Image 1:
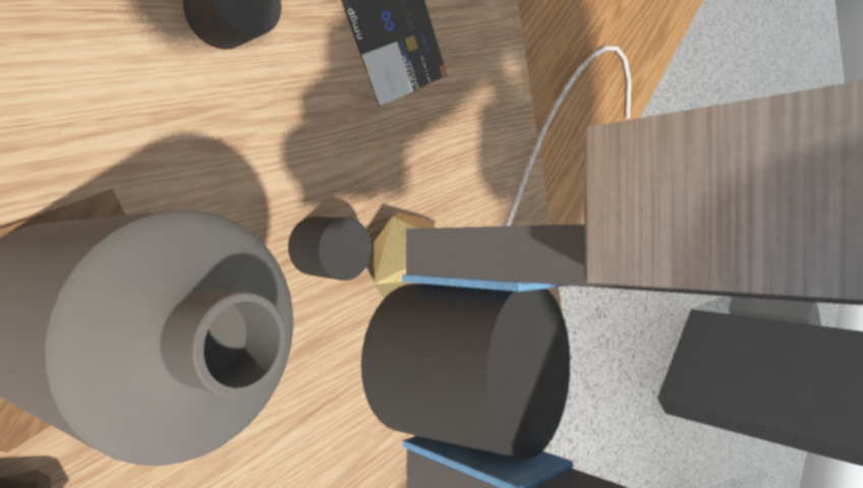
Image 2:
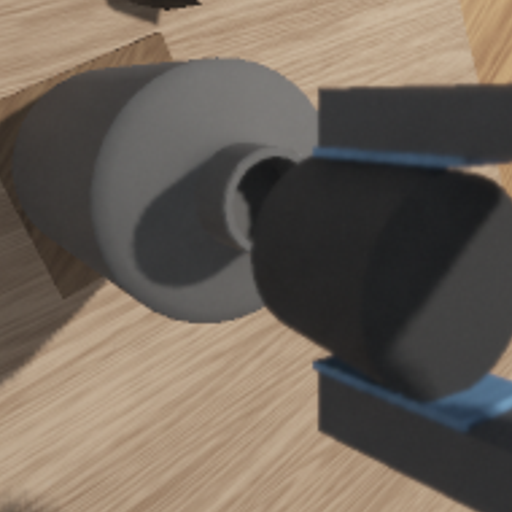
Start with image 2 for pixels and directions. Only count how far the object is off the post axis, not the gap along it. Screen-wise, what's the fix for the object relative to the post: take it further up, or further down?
Take it further up on the screen.
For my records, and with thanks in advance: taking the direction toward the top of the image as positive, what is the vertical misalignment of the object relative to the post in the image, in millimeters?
-4 mm
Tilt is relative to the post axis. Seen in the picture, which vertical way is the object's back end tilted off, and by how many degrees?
Down, 2.0°
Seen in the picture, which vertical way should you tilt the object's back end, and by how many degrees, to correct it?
Up, 2.0°
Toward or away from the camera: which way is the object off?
Toward the camera
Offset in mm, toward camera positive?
11 mm
